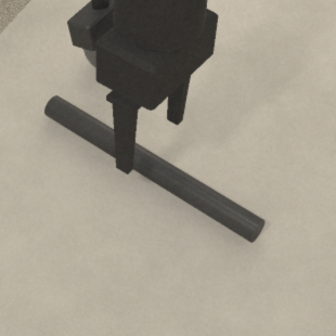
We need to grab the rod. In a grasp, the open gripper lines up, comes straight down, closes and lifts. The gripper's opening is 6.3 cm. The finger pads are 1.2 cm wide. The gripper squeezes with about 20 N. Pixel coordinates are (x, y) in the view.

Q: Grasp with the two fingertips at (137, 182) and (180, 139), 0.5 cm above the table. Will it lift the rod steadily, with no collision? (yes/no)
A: yes
